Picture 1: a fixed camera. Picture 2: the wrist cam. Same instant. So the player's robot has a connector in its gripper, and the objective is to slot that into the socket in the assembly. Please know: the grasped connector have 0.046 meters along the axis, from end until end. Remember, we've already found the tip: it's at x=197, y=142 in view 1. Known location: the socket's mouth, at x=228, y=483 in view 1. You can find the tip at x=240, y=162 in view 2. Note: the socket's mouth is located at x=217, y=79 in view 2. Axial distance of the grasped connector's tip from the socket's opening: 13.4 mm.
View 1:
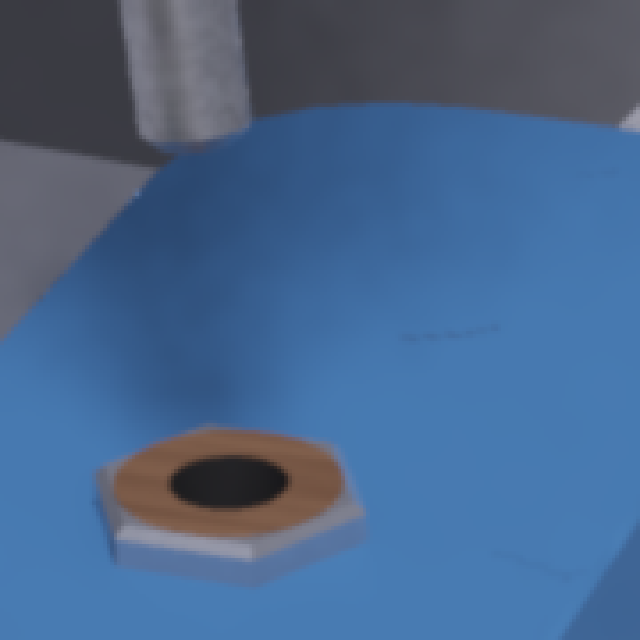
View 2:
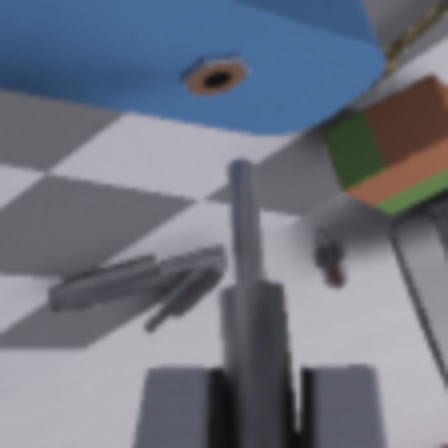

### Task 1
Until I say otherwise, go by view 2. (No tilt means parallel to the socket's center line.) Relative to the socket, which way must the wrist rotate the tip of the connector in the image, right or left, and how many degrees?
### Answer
Left, 11 degrees
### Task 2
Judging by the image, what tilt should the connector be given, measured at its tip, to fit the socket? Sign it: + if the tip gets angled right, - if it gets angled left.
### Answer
-11°
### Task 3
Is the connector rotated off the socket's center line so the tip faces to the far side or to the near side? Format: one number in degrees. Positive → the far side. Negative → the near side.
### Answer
-1
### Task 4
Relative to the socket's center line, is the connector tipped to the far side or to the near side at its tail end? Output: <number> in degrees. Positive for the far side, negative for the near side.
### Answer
1
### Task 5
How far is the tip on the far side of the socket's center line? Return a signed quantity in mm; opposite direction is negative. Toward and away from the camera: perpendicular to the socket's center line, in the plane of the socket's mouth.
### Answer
0.5
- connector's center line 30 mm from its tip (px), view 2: x=259, y=387
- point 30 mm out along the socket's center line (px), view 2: x=274, y=272
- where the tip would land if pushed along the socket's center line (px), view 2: x=216, y=81
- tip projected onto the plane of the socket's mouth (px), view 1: x=214, y=485
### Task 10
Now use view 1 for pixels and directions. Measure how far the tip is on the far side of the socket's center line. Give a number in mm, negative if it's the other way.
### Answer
-0.1
